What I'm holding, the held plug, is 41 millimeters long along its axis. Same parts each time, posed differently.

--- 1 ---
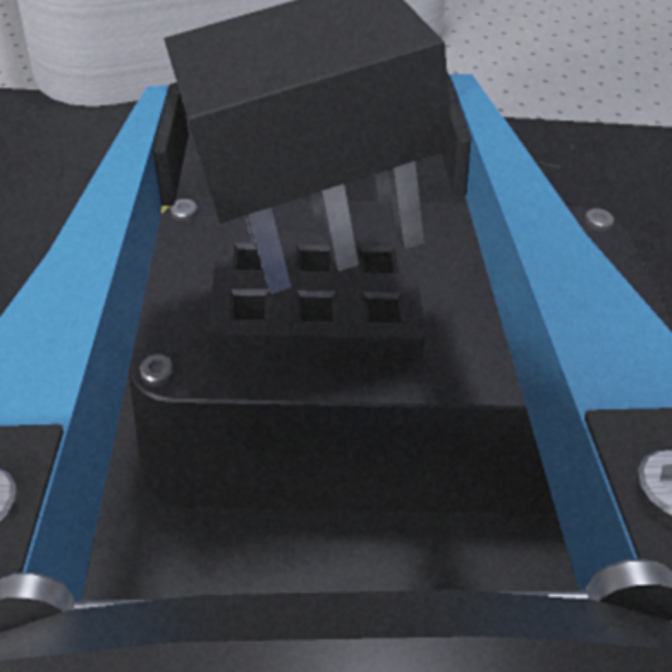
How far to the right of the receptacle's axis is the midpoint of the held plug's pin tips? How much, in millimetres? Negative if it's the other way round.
3
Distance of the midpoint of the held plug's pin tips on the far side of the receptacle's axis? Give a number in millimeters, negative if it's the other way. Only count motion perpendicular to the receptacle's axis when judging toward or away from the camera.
1
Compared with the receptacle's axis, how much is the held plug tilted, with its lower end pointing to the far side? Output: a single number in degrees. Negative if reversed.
2
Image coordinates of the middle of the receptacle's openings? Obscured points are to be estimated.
(315, 281)

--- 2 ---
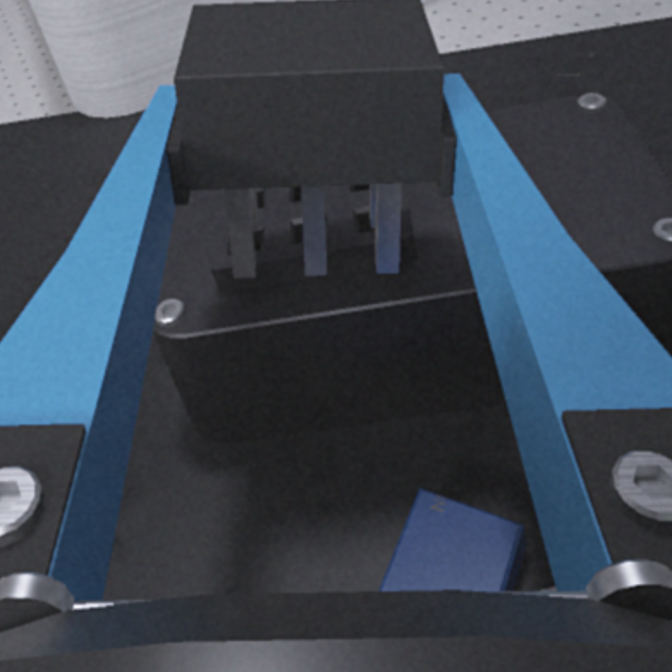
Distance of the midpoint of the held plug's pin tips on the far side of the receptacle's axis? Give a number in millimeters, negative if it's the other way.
-14
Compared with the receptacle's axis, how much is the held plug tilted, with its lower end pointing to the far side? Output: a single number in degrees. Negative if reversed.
0
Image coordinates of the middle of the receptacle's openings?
(308, 208)

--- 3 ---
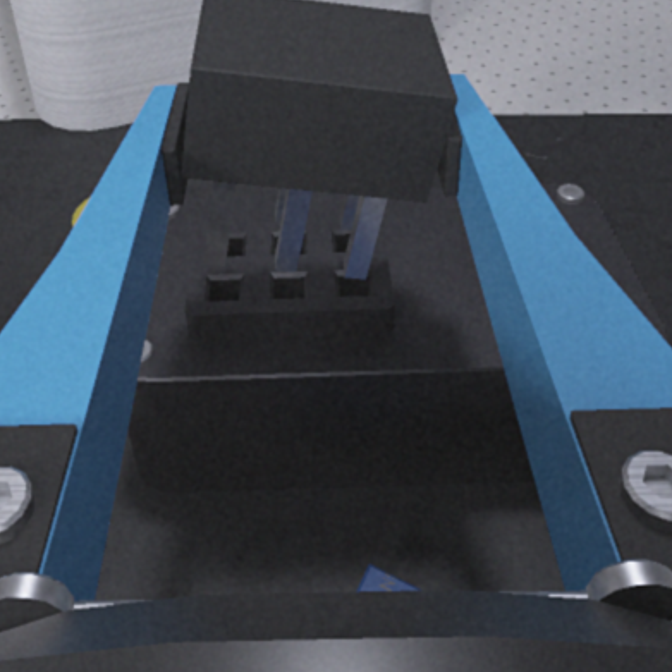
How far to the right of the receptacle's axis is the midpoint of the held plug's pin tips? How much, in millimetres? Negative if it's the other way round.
0
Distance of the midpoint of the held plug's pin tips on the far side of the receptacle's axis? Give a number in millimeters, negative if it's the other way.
-7
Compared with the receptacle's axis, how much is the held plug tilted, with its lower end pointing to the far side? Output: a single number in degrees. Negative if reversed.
4
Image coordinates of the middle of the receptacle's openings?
(289, 263)

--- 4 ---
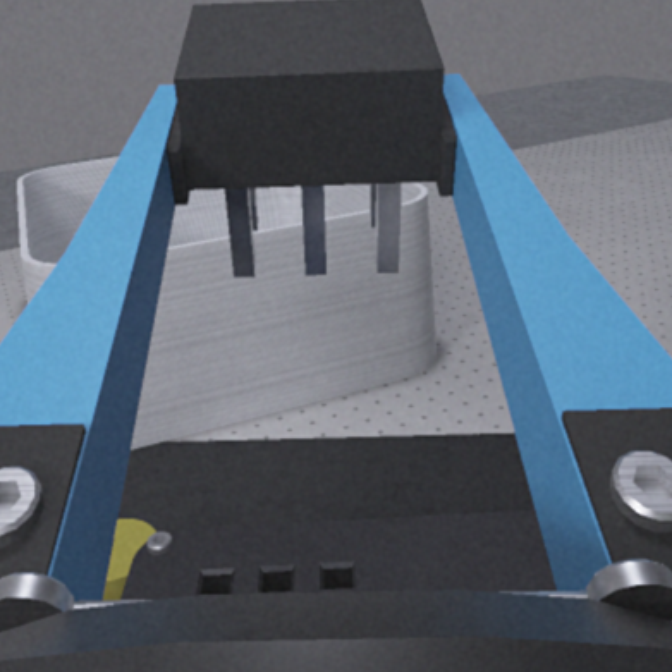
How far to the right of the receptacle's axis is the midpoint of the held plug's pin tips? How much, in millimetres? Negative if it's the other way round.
13
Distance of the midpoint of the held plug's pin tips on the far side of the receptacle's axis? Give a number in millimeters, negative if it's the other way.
0
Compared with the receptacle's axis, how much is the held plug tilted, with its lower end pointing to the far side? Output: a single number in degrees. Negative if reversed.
22
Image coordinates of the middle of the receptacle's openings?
(275, 602)

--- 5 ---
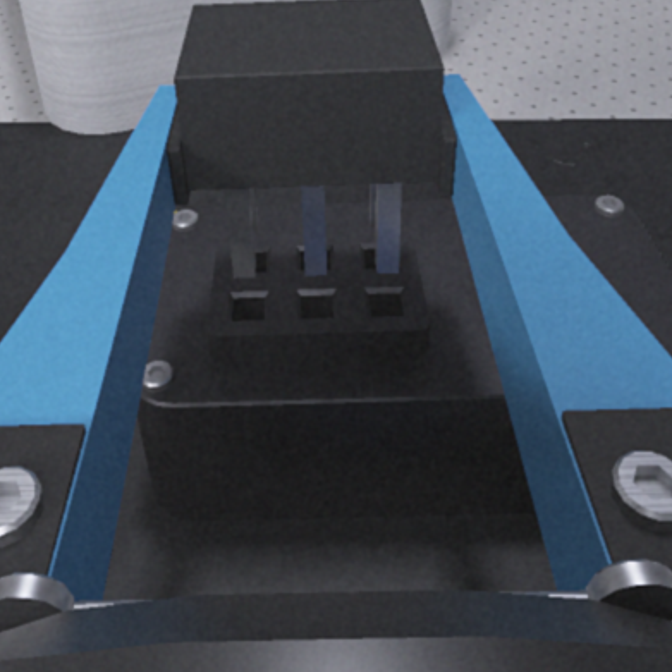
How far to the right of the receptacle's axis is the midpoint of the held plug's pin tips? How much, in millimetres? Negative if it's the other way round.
0
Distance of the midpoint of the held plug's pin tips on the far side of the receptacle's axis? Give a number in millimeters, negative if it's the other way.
0
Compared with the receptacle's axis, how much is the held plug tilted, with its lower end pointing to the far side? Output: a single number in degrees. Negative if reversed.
0
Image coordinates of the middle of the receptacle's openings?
(316, 279)
